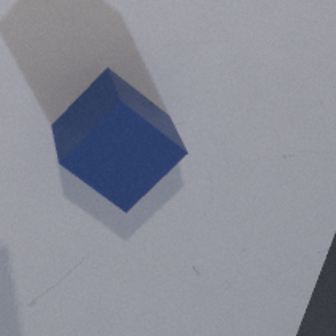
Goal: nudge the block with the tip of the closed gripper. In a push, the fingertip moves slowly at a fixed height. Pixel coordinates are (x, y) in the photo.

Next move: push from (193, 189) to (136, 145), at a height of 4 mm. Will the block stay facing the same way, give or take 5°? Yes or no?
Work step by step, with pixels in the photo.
In the photo, it goes mostly left.
The center of mass is at (116, 138). Projected to the push's height, it's at (113, 128).
The push's line passes through the center of mass.
Pushing left, through the center of mass, slides it with almost no turn.
Answer: Yes
